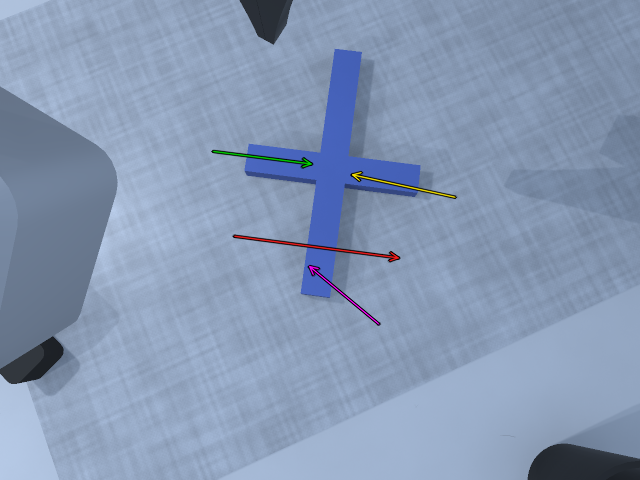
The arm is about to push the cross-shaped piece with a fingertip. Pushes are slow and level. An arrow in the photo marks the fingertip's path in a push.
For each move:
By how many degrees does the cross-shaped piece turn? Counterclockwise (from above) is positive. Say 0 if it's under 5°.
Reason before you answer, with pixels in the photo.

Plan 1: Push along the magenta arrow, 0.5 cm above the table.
Center of mass: (332, 170)
Path: (378, 324) to (309, 266)
Looking along the push, its line passes 5.7 cm left of the center of mass.
Pushing on the left turns it clockwise.
Answer: -13
